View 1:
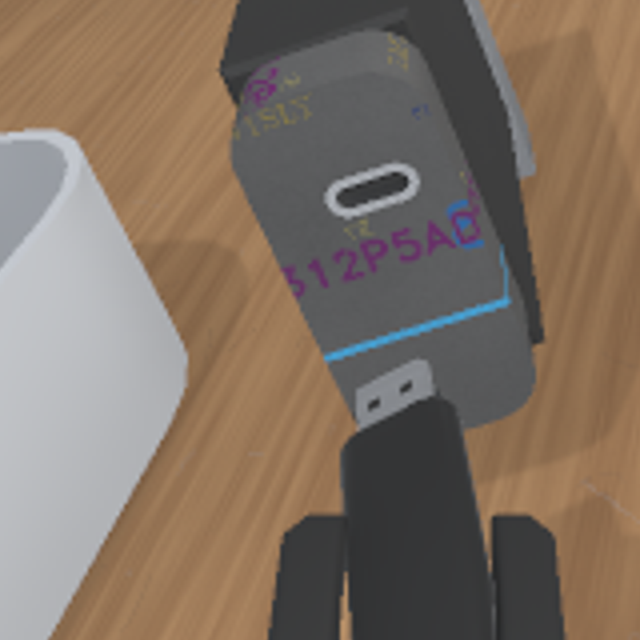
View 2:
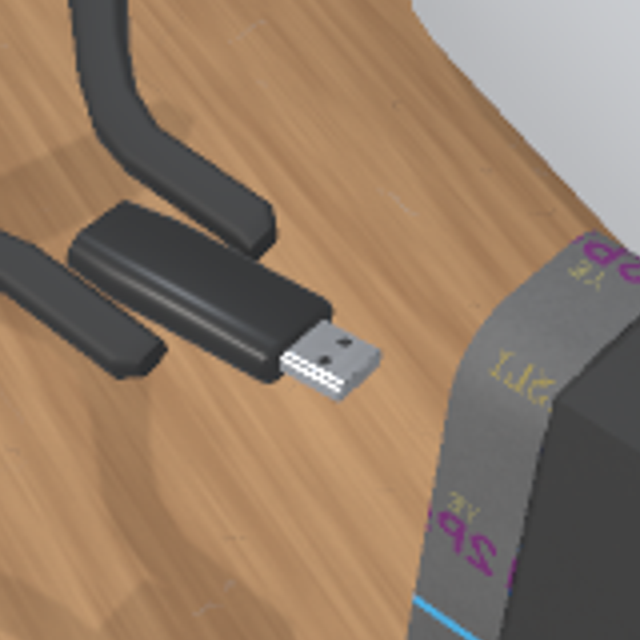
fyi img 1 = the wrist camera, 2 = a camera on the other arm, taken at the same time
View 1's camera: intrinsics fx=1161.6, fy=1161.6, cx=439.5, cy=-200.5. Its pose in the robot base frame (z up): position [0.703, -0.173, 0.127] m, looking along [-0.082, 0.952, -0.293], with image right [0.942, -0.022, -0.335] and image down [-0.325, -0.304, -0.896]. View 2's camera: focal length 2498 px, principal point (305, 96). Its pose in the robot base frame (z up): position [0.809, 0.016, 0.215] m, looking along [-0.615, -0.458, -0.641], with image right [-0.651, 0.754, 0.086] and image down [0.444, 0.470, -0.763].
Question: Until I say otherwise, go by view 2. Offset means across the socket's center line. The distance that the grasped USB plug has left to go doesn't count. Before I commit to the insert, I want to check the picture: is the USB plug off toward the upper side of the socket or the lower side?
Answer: It's off toward the lower side in the picture.
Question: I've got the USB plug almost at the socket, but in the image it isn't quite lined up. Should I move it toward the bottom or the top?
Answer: top
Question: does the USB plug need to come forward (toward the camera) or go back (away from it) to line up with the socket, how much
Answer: forward, 10 mm
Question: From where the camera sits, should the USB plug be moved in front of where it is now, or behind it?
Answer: in front
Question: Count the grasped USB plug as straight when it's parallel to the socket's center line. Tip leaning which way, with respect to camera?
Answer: Away from the camera.
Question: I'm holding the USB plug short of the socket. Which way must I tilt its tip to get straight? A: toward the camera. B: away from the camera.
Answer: A
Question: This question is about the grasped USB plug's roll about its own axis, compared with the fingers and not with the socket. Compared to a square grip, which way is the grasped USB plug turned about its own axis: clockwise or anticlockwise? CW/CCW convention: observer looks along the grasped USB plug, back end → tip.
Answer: anticlockwise
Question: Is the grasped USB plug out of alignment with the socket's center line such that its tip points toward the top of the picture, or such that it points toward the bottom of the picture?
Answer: up
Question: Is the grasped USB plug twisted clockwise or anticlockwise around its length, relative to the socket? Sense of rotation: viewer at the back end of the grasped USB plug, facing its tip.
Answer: anticlockwise
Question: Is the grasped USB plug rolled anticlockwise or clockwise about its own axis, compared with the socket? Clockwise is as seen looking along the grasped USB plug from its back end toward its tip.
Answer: anticlockwise
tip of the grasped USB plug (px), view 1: (392, 380)
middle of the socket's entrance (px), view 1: (372, 190)
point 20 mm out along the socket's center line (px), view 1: (368, 318)
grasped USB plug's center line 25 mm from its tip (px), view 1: (421, 605)
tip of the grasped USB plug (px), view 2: (361, 376)
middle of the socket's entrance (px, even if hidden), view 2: (503, 395)
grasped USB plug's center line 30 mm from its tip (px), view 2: (113, 241)
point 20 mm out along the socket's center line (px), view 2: (333, 285)
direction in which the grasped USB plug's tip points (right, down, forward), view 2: [0.83, 0.41, -0.38]
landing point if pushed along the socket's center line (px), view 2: (497, 467)
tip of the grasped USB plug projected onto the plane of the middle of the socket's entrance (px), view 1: (392, 270)
